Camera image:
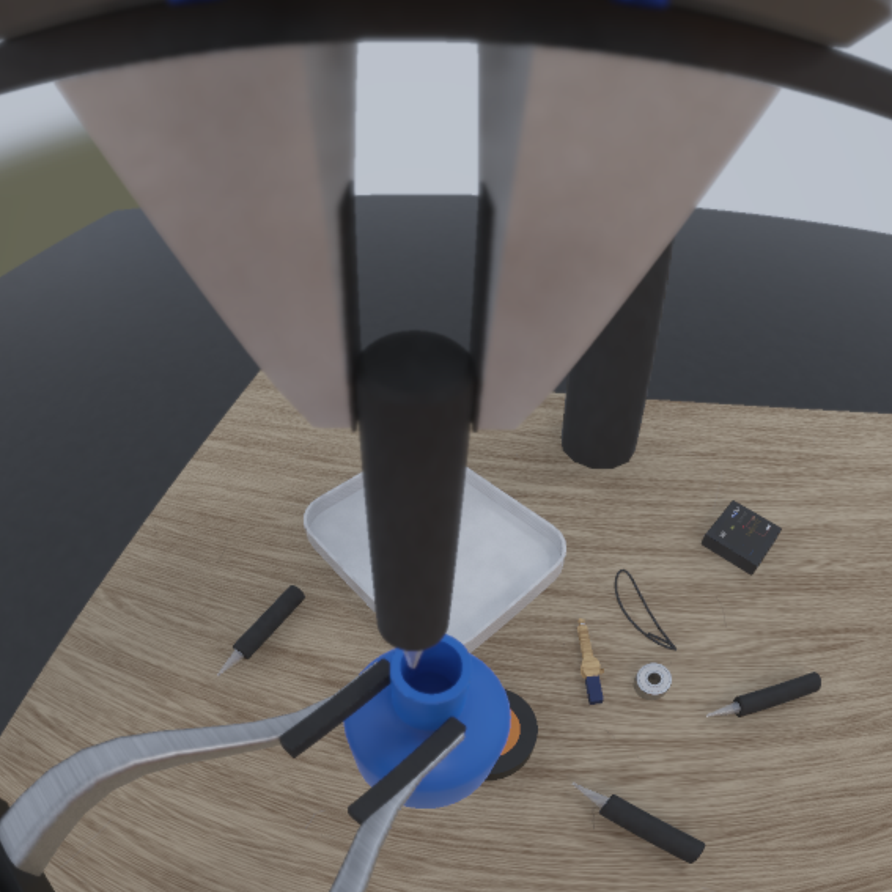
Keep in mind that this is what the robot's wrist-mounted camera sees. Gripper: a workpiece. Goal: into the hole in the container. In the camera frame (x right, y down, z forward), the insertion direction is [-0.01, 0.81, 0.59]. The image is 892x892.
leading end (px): (412, 665)
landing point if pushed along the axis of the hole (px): (412, 675)
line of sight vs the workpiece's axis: 23°
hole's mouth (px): (431, 666)
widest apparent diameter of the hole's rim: 62 px
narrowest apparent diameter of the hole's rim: 54 px
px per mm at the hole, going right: 4.0

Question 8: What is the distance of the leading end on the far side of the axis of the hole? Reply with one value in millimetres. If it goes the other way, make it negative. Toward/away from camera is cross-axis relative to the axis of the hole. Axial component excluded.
-2.7

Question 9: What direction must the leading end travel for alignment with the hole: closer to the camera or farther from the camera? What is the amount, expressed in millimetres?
farther, 2.7 mm

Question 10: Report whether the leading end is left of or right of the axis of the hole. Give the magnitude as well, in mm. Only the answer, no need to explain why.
left, 4.5 mm

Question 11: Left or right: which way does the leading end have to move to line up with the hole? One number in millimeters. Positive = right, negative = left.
4.5
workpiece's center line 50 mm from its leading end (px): (413, 548)
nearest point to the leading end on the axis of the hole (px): (432, 656)
